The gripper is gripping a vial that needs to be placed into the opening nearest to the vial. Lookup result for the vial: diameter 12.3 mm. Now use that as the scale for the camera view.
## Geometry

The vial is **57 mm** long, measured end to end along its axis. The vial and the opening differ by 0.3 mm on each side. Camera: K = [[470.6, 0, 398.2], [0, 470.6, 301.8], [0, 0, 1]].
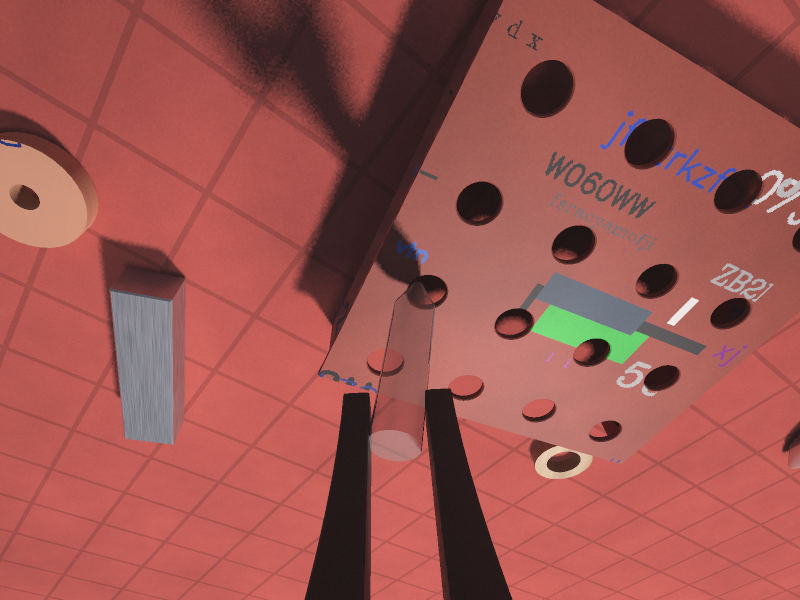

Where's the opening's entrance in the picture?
(427, 292)

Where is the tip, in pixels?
(417, 285)

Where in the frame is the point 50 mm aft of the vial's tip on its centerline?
(398, 418)

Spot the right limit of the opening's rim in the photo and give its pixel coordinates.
(447, 289)

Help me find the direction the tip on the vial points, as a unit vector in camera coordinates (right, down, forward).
[0.12, -0.65, 0.75]

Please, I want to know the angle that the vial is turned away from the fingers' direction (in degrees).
10°

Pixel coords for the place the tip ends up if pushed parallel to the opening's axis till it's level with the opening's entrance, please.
(417, 284)

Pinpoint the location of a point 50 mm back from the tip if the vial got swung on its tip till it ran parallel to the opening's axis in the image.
(433, 407)

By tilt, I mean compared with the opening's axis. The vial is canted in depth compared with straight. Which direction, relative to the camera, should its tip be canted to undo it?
Away from the camera

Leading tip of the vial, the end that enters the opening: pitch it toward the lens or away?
Away

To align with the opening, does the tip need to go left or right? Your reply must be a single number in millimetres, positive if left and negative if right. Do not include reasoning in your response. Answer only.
-2.5

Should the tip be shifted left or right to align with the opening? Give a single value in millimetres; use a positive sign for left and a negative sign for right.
-2.5

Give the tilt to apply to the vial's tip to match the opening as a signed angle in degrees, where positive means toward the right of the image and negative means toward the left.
-10°

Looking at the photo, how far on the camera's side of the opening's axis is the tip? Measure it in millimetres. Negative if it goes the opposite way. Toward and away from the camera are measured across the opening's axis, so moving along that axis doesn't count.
3.5
